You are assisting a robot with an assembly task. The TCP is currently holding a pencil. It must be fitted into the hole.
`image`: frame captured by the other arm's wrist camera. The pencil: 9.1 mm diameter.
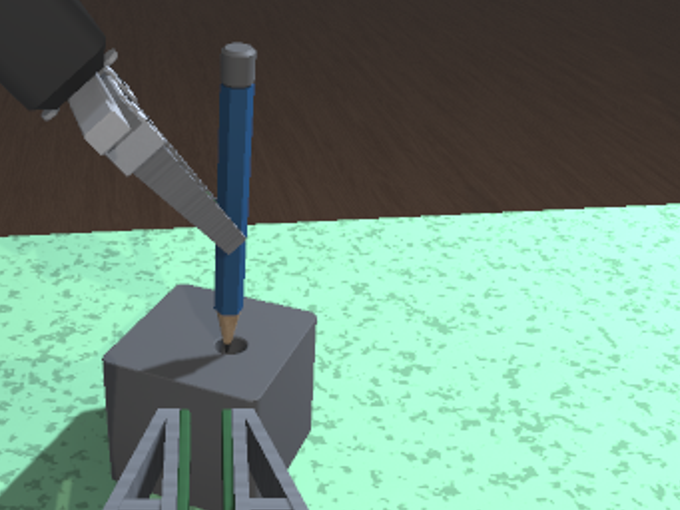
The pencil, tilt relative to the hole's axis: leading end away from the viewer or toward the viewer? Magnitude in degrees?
5° away

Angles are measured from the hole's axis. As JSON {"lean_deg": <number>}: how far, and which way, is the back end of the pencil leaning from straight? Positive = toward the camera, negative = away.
{"lean_deg": 5}

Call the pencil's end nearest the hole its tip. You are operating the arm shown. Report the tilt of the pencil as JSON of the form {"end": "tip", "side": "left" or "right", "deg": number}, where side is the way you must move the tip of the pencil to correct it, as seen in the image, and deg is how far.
{"end": "tip", "side": "right", "deg": 2}

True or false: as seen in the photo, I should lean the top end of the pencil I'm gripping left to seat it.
True

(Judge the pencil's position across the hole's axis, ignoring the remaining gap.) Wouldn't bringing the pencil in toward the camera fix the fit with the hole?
No

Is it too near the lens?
Yes
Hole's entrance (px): (230, 344)
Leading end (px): (226, 351)
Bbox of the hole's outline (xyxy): [214, 336, 247, 353]
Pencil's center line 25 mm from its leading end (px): (229, 286)
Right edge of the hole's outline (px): (247, 344)
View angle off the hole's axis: 57°
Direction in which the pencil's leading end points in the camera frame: [-0.03, 0.85, 0.53]

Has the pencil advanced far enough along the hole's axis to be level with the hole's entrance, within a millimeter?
Yes
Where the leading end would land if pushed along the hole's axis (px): (226, 353)
